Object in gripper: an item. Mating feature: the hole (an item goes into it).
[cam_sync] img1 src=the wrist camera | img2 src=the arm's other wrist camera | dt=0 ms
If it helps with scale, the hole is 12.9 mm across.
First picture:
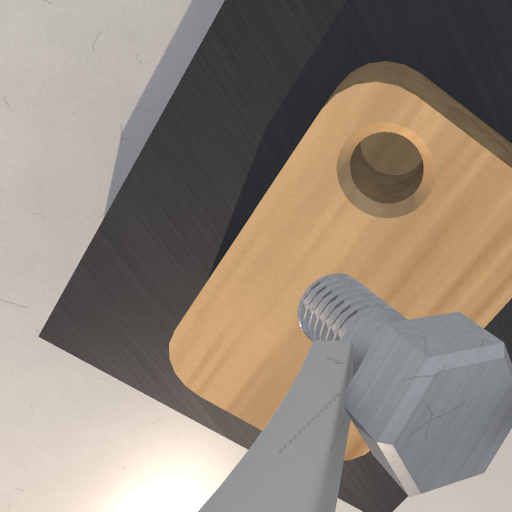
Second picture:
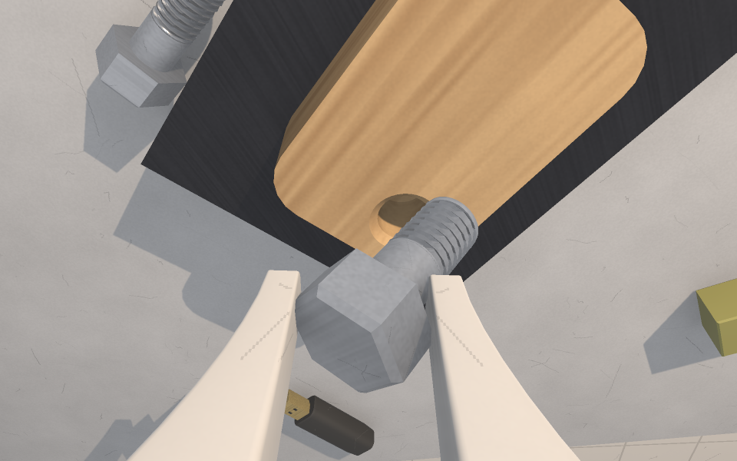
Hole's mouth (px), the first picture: (385, 172)
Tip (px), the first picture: (331, 307)
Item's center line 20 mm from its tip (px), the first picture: (395, 364)
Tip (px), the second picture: (451, 222)
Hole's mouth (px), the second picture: (404, 223)
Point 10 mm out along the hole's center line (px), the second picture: (406, 250)
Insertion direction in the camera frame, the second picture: [0.01, -0.62, 0.78]
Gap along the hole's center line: 19.7 mm
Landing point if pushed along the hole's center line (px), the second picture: (441, 167)
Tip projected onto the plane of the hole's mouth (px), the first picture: (347, 253)
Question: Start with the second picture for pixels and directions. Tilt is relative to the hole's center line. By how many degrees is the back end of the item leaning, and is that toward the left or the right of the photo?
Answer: 34°, toward the left.
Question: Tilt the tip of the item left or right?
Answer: Left
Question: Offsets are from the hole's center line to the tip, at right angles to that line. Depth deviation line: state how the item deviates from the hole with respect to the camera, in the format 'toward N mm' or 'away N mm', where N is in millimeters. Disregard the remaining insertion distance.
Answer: toward 14.1 mm
